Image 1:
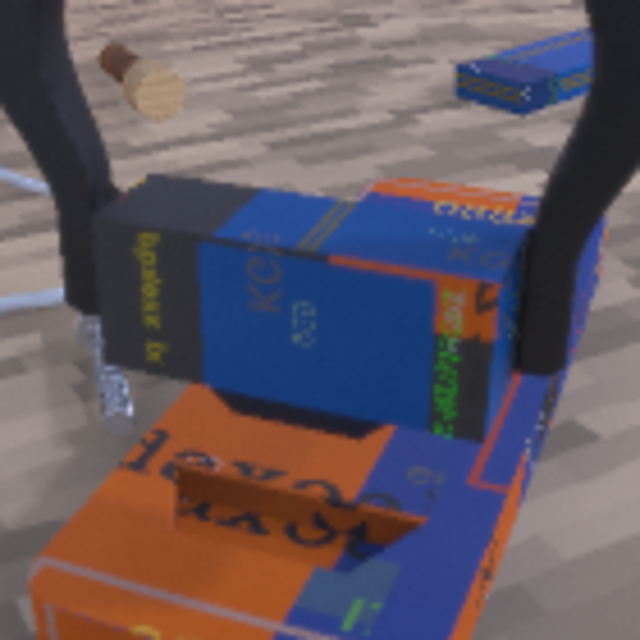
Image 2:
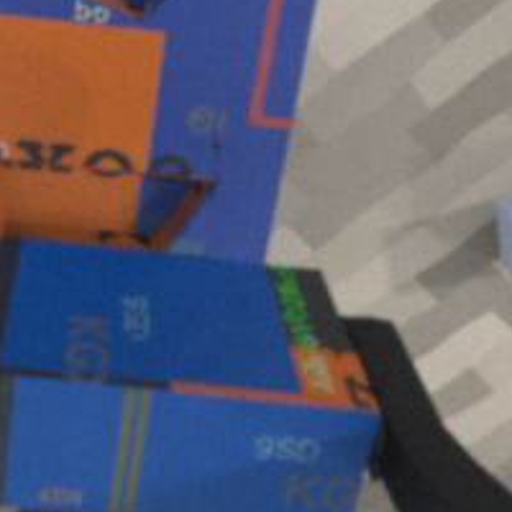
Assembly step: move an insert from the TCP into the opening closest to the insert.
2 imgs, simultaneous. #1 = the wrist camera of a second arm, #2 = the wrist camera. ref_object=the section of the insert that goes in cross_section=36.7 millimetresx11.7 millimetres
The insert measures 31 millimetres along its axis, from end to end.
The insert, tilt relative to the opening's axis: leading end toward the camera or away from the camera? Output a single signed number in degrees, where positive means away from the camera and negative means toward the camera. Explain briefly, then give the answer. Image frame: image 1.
If it were straight, the insert would be seen about 57° from end-on
It's seen about 57° from end-on
Its tail end leans 57 - 57 = 0°
=> 0
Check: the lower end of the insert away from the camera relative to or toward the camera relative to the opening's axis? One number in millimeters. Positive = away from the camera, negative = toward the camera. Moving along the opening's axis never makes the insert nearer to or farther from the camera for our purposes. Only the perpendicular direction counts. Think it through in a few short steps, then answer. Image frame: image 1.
Image 1: leading end at [306, 411], opening at [277, 519]
Image 2: leading end at [106, 272], opening at [85, 211]
Let g be the gap along the axis, d the offset away from image 1's camera, and s the offset to the right in image 1
s ≈ 4.3 mm
In image 1 it looks 16.0 mm out along the axis: 0.79 g + 0.61 d - 0.01 s = 16.0
In image 2 it looks 8.6 mm out along the axis: 0.54 g - 0.8 d - 0.28 s = 8.6
Solving: g = 19.6 mm, d = 1.0 mm
=> 1.0
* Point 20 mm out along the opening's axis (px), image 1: [277, 412]
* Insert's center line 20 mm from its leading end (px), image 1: [306, 291]
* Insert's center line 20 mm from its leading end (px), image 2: [103, 376]
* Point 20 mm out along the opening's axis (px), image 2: [79, 286]
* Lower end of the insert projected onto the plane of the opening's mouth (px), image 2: [107, 200]
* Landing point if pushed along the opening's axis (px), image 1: [305, 515]
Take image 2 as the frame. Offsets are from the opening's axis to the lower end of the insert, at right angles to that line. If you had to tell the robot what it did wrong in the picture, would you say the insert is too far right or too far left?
I'd say it's too far right.
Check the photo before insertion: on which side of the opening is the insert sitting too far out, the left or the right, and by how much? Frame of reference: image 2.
The right, 3.8 mm
